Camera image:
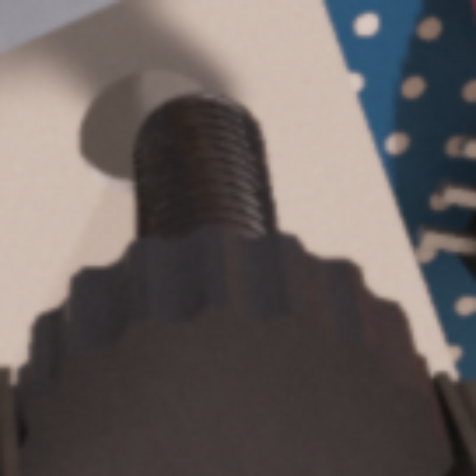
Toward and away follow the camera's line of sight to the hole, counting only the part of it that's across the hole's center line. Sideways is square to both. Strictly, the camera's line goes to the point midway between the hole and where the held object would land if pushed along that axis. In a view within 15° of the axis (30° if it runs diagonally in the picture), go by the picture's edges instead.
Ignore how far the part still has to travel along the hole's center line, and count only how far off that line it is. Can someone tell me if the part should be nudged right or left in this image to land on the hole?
It should be nudged left.

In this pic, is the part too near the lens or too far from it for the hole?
Too far

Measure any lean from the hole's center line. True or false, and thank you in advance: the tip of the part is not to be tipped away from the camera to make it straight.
True

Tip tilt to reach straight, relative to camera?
6.3° toward the camera.

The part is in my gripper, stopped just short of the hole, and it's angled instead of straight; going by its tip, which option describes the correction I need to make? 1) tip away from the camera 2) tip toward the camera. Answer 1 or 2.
2

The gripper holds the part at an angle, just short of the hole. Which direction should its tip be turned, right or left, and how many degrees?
Left, 10.5 degrees

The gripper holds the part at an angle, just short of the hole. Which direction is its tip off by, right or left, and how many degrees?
Right, 10.5 degrees
